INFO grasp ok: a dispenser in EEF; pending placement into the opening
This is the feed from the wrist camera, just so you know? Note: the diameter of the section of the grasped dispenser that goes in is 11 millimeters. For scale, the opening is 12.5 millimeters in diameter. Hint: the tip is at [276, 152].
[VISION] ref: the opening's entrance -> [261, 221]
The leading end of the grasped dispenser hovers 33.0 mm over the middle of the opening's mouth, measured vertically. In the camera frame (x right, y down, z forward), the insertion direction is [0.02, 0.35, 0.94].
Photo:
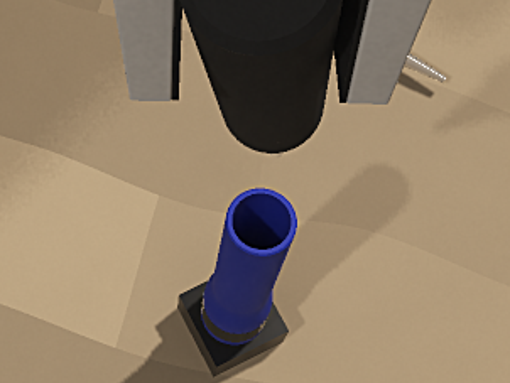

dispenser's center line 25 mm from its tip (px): [275, 132]
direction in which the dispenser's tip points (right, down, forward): [0.14, 0.12, 0.98]
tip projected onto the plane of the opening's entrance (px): [260, 207]

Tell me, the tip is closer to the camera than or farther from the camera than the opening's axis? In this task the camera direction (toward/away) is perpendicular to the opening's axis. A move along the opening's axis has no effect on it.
farther

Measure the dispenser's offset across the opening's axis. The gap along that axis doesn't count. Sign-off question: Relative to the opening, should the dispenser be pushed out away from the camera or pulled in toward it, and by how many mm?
In toward the camera, 3 mm

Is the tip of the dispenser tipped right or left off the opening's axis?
right

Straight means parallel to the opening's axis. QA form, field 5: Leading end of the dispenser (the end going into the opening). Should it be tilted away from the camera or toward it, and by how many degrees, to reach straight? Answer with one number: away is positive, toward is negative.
-15°

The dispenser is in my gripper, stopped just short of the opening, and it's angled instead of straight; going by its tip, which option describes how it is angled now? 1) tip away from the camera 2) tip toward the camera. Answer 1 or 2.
1
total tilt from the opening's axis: 15 deg
